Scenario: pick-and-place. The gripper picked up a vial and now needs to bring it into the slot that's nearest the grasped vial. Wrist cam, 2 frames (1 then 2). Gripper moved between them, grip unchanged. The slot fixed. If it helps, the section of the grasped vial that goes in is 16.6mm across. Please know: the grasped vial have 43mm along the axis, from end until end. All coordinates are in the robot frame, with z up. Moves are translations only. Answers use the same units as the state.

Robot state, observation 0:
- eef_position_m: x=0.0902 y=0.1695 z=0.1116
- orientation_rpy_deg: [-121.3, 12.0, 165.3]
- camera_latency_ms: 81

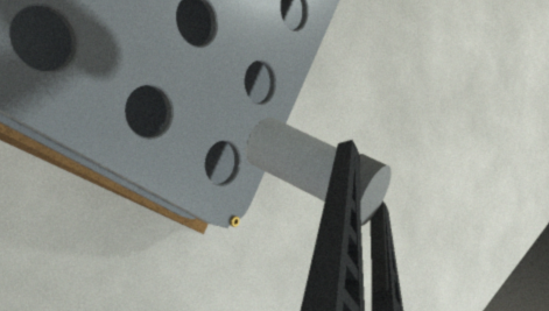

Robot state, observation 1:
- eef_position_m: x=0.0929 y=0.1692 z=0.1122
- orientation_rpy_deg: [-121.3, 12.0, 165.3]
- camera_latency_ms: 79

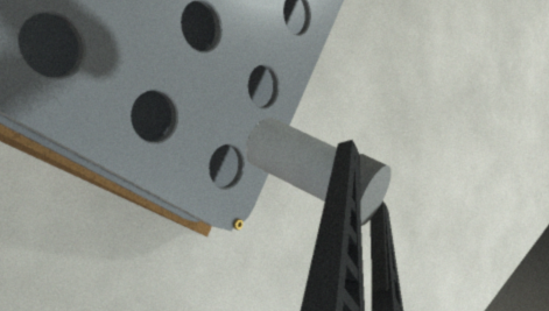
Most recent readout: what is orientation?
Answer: [-121.3, 12.0, 165.3]
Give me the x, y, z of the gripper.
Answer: x=0.0929 y=0.1692 z=0.1122
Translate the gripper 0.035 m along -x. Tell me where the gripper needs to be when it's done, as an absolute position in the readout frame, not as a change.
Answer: x=0.0579 y=0.1692 z=0.1122
